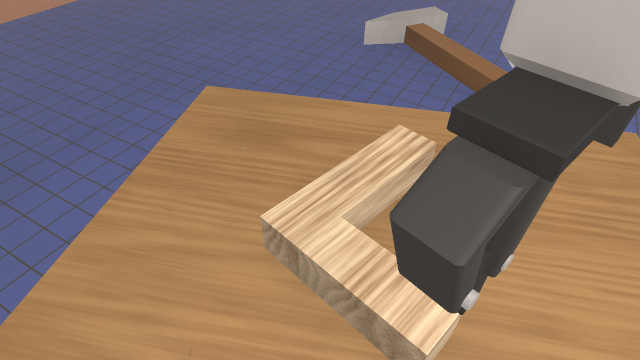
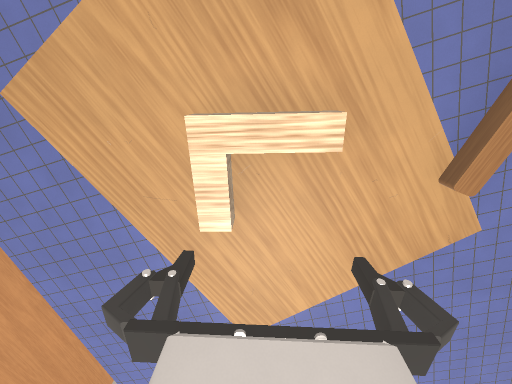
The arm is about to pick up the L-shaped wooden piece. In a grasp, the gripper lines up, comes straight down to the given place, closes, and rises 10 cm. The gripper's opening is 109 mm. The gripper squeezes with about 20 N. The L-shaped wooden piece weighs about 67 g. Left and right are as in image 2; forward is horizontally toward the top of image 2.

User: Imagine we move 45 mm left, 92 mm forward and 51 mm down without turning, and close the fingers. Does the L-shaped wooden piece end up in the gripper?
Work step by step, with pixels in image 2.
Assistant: Open fingertips: [141, 113] and [286, 117]
Their height above the table: 8 mm
Way in: a finger hits the L-shaped wooden piece at [288, 127].
Answer: No.

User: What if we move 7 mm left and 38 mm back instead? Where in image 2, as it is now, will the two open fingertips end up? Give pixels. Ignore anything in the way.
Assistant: [191, 298] and [335, 304]

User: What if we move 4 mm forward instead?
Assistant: [194, 253] and [353, 259]

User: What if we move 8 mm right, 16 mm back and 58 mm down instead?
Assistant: [221, 232] and [335, 236]

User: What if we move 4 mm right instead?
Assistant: [199, 257] and [358, 263]

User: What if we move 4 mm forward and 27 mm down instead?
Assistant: [204, 231] and [341, 236]

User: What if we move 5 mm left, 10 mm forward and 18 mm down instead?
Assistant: [192, 231] and [338, 236]

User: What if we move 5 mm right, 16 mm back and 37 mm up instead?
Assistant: [187, 322] and [380, 331]

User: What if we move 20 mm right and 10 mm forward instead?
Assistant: [222, 246] and [385, 252]
